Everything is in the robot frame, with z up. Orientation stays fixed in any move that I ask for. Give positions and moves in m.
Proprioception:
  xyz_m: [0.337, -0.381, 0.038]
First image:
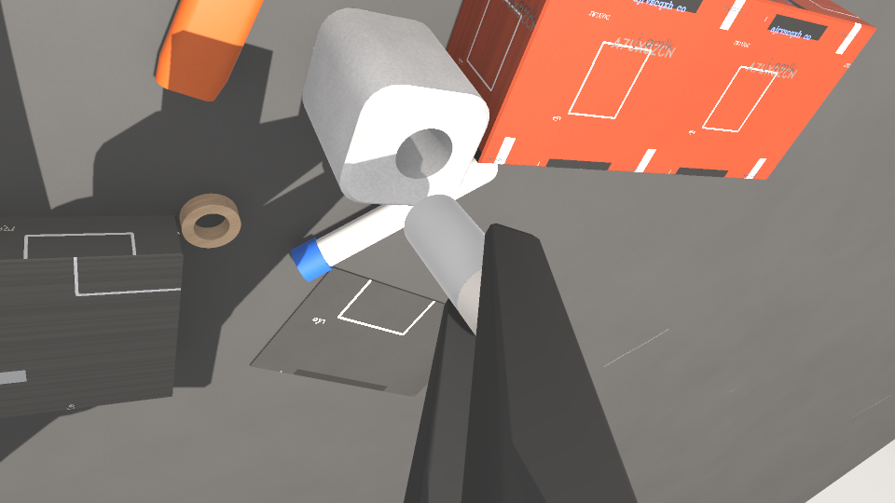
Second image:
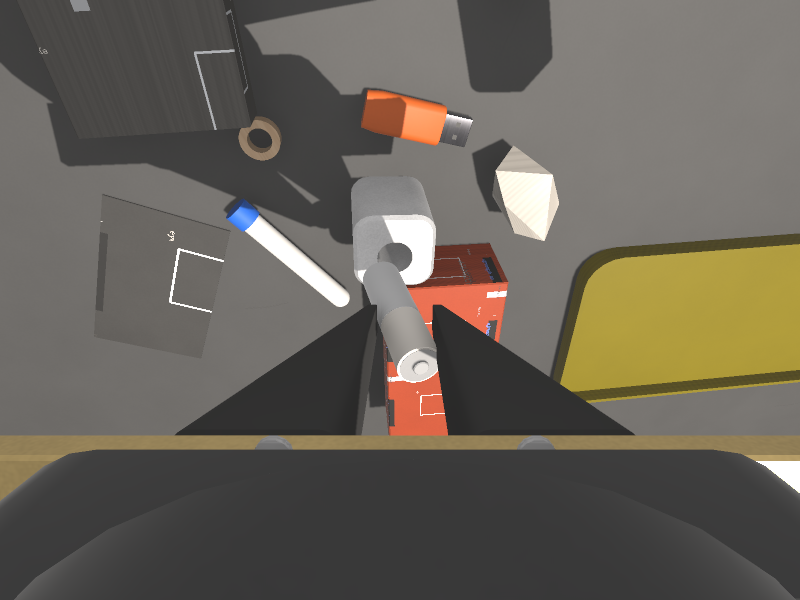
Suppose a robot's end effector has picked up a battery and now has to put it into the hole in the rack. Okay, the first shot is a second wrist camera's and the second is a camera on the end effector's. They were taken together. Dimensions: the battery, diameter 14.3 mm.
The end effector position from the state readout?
[0.337, -0.381, 0.038]
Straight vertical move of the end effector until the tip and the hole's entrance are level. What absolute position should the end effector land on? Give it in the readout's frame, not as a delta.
[0.337, -0.381, 0.021]
